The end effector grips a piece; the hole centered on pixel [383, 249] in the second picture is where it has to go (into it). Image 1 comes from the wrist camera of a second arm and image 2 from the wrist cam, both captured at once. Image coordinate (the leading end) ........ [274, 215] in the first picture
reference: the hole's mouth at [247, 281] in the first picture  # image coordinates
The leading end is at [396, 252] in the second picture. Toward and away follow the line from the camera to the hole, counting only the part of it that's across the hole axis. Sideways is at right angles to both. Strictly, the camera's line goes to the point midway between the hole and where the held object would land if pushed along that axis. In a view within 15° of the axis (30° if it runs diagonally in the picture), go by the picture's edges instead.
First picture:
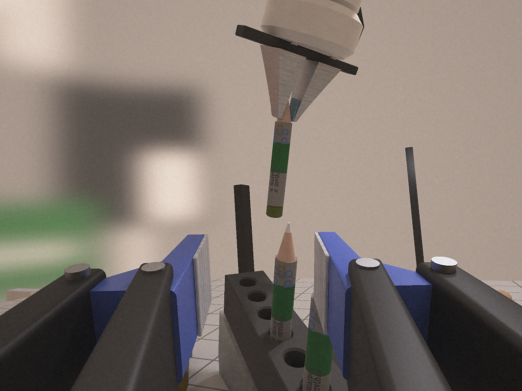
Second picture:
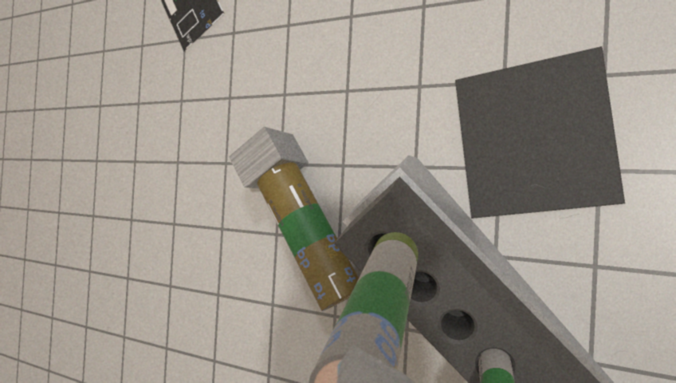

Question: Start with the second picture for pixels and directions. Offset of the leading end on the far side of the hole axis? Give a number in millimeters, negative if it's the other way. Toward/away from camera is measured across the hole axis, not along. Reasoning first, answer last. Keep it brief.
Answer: The second picture: leading end at [396, 252], hole at [383, 249]
The first picture: leading end at [274, 215], hole at [247, 281]
Let g be the gap along the axis, d the offset away from the second picture's camera, and s the offset to the right in the second picture
s ≈ 4.3 mm
In the second picture it looks -0.9 mm out along the axis: 0.36 g + 0.93 d - 0.03 s = -0.9
In the first picture it looks 48.8 mm out along the axis: 0.88 g - 0.32 d - 0.35 s = 48.8
Solving: g = 49.8 mm, d = -20.1 mm
Answer: -20.1
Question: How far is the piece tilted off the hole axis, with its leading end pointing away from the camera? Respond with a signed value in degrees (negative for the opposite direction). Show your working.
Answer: Leading end at [396, 252]
50 mm back along its center line: [369, 332]
If it were straight, that would be at [363, 340]
The difference has a component of 10.6 px nearer to the camera
At about 4.76 px/mm, that's 10.6 / 4.76 = 2.2 mm
Its rear end leans asin(2.2 / 50) = 3° that way, so its leading end points further from the camera
Answer: 3
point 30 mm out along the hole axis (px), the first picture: [249, 244]
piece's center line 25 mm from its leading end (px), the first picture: [277, 183]
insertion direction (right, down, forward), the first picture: [-0.05, 0.97, 0.23]
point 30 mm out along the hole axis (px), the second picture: [370, 278]
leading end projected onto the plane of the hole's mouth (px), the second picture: [412, 209]
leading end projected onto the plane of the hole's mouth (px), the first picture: [270, 276]
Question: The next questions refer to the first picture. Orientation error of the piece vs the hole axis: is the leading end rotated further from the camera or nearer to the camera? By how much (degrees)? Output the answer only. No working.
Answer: 1° nearer
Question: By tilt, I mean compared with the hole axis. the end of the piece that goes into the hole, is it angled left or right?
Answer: left
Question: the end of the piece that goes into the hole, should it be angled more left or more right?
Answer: right
